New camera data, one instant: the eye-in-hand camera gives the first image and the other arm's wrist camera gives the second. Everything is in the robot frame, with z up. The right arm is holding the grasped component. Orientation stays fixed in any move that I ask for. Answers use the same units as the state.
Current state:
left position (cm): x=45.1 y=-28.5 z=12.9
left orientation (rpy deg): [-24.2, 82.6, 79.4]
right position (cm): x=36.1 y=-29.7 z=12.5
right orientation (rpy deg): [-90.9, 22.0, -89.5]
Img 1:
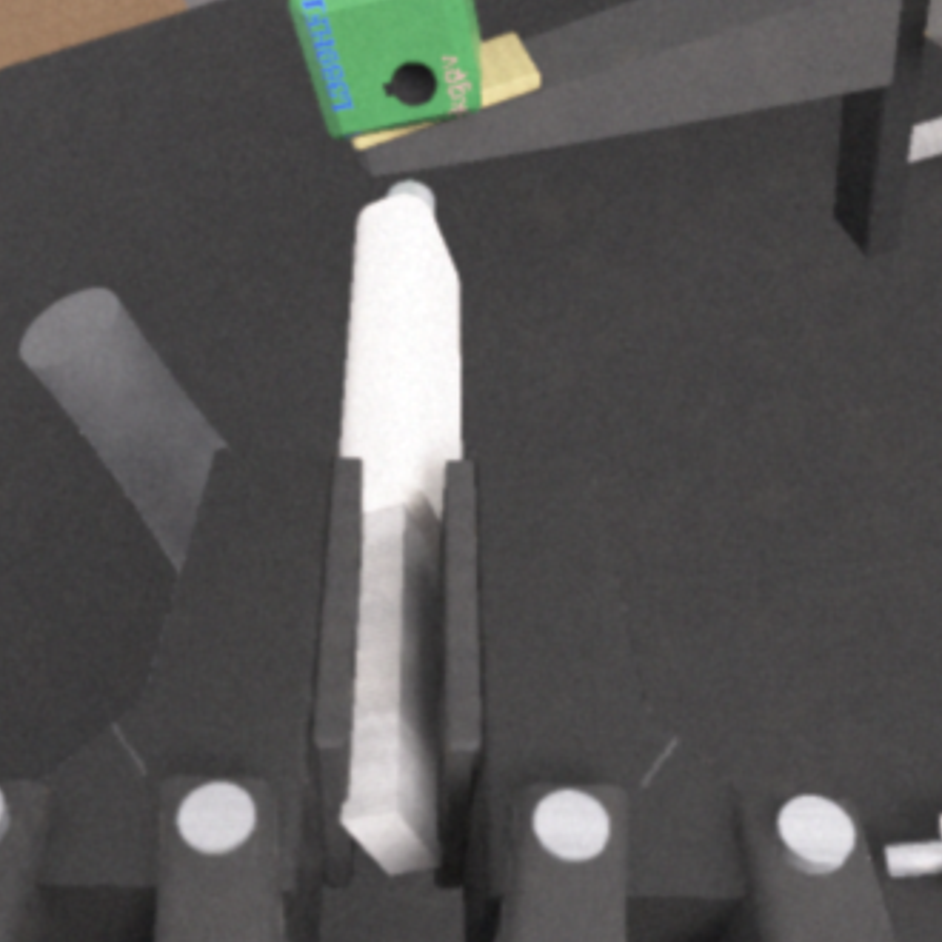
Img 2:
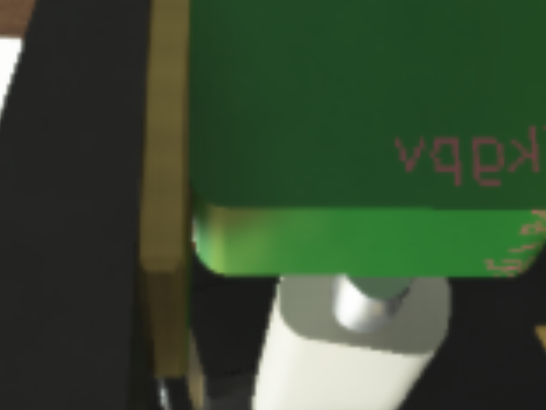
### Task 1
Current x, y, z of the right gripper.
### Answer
x=36.1 y=-29.7 z=12.5
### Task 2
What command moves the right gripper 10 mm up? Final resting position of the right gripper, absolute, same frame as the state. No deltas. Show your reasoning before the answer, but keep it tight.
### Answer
Now at x=36.1 y=-29.7 z=12.5
Move by x=0.0 y=0.0 z=1.0
x: 36.1 + 0.0 = 36.1
y: -29.7 + 0.0 = -29.7
z: 12.5 + 1.0 = 13.5
=> x=36.1 y=-29.7 z=13.5
